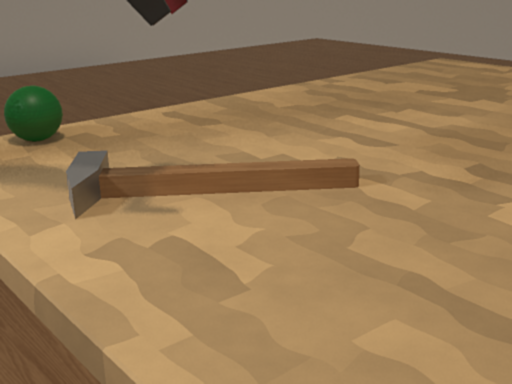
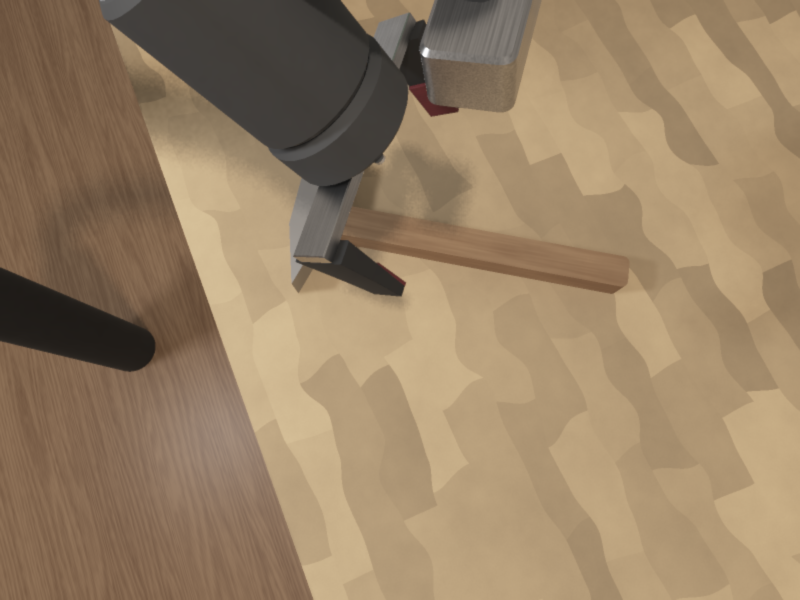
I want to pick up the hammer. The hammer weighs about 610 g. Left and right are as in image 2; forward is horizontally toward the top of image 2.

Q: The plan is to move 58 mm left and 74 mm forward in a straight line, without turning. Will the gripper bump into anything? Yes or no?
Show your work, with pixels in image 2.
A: Path of the gripper's tip: (419, 194) to (312, 71)
Height above the table: 164 mm to 164 mm
Nothing is in the way.
Answer: No
